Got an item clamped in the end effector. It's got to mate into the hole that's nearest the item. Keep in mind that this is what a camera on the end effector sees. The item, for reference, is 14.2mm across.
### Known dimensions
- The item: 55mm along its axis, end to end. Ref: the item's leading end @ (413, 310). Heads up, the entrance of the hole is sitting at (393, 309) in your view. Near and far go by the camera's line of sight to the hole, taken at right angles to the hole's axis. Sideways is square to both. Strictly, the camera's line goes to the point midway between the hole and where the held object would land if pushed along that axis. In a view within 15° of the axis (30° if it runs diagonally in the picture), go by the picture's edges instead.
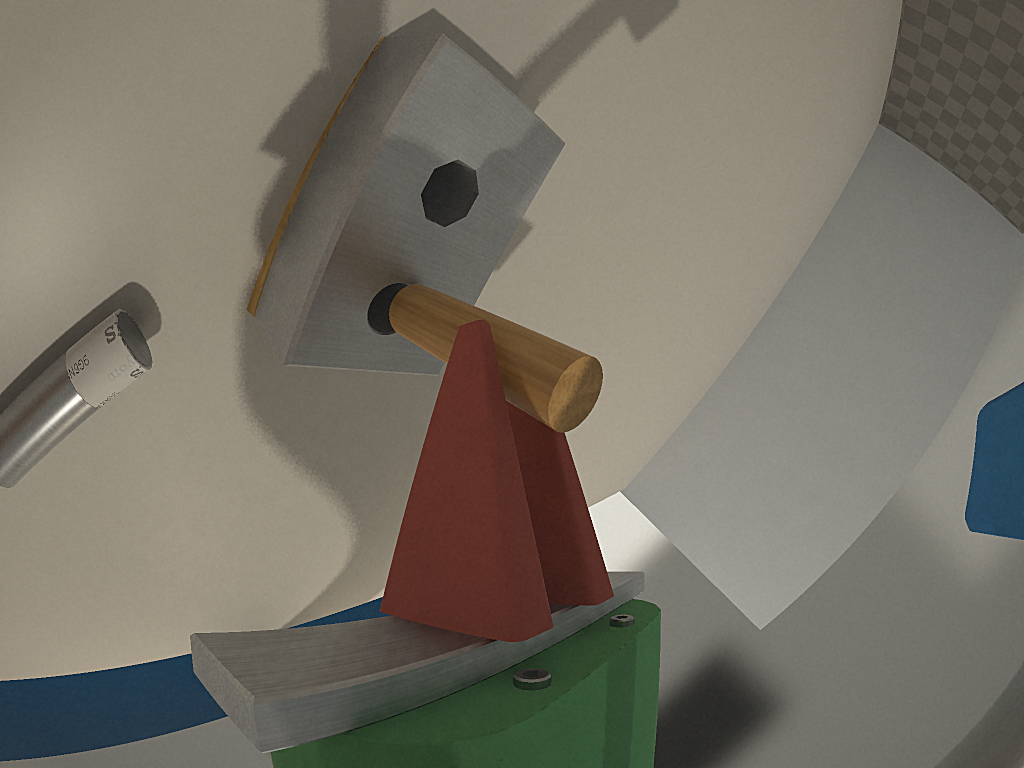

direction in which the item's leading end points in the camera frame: [-0.66, -0.38, 0.65]
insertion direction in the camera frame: [-0.67, -0.56, 0.48]
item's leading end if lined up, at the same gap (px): (398, 314)
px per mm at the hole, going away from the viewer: 2.8
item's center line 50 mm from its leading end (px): (554, 383)

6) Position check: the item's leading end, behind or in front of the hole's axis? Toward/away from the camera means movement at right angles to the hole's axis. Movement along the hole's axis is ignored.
behind

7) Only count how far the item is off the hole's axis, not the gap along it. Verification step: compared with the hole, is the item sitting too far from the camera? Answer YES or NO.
YES
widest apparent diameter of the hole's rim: 56 px
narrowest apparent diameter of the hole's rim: 40 px

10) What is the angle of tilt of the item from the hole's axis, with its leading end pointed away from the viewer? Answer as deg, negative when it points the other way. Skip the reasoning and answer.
12

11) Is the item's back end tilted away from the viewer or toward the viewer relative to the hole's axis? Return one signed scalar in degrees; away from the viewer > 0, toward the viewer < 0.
-12
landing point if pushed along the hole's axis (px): (407, 305)
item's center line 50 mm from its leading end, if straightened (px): (552, 429)
